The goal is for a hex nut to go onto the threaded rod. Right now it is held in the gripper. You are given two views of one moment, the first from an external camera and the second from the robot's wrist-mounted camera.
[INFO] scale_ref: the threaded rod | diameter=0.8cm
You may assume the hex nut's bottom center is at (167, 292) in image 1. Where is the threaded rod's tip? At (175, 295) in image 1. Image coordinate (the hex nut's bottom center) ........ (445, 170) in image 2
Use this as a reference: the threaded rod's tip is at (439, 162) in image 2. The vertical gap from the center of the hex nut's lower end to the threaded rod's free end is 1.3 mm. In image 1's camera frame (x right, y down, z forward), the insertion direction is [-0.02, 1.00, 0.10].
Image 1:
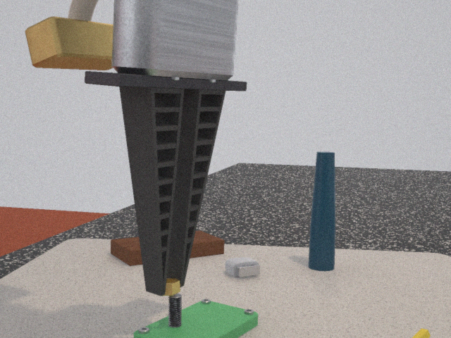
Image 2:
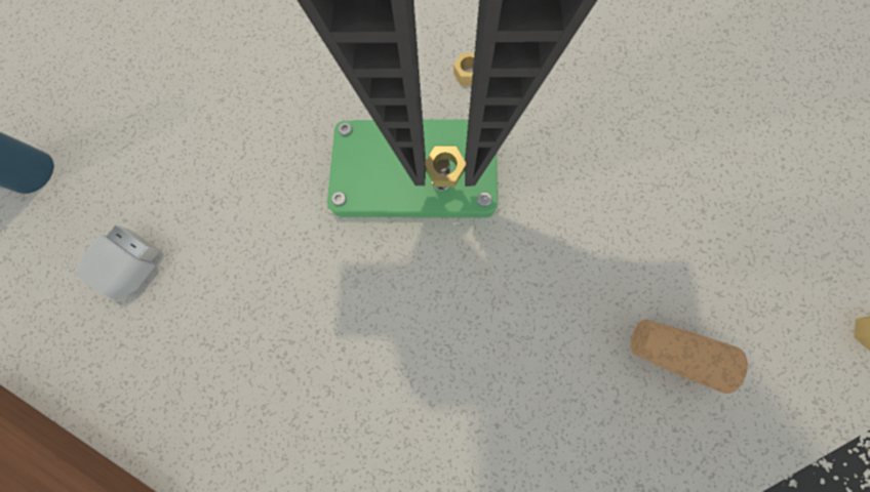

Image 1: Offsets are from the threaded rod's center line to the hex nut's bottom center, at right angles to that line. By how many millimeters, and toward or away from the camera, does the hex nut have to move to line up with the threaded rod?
0.7 mm toward the camera.

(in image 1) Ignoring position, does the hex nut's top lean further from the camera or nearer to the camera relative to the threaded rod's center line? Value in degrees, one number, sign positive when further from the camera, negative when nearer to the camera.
2

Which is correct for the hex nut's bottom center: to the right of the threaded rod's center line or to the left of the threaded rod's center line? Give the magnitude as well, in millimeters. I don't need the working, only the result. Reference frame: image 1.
4.3 mm left

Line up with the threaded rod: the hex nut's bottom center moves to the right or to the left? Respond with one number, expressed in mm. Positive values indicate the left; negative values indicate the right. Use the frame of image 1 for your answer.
-4.3
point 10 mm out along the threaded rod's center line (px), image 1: (175, 278)
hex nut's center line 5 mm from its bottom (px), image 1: (167, 284)
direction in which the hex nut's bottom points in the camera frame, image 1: [0.06, 1.00, 0.08]
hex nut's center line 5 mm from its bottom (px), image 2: (445, 165)
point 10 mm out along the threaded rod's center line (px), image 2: (438, 149)
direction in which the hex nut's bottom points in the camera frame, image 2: [0.02, 0.17, 0.99]
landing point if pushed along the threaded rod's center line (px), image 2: (445, 171)
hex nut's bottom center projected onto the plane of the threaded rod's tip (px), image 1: (167, 294)
